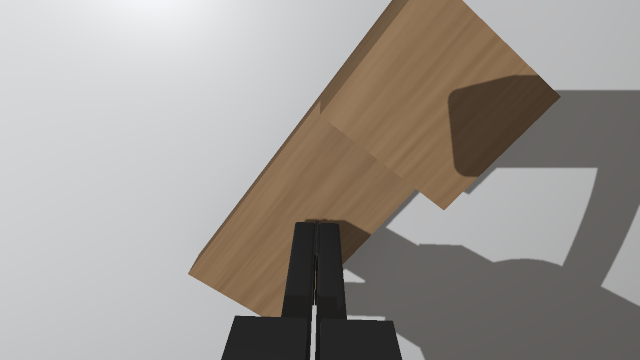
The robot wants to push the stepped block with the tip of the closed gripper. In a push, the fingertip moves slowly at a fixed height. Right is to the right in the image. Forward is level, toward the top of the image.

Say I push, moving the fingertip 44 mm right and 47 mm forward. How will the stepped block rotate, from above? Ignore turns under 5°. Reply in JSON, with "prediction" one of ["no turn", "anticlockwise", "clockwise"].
{"prediction": "anticlockwise"}
